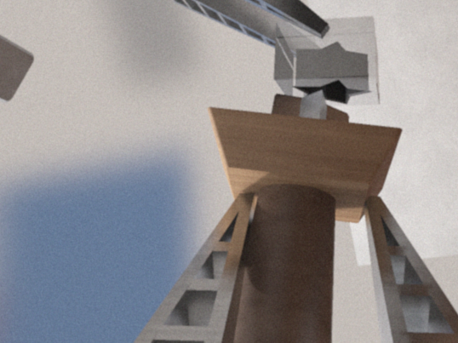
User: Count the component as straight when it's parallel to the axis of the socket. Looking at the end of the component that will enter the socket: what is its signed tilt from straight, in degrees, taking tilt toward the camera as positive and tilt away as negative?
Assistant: -15°

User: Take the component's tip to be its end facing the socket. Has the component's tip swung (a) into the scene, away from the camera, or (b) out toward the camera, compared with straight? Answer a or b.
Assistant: a

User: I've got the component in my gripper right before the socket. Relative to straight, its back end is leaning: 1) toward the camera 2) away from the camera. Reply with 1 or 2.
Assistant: 1

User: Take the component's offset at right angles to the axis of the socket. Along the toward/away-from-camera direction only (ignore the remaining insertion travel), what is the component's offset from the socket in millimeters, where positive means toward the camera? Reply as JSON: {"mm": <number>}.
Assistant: {"mm": 29.4}

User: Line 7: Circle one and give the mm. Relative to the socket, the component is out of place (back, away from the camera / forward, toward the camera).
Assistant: Forward, toward the camera, 29.4 mm

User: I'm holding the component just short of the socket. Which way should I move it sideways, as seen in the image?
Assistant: Right.

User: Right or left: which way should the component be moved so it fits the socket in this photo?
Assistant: right

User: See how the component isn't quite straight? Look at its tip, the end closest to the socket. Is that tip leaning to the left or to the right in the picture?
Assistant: Right

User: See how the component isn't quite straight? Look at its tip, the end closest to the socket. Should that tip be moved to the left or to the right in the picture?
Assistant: Left

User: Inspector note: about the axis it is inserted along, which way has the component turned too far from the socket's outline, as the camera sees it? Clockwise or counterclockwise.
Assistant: clockwise

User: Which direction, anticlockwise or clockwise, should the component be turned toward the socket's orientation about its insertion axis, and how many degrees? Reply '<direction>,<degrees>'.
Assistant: anticlockwise,10
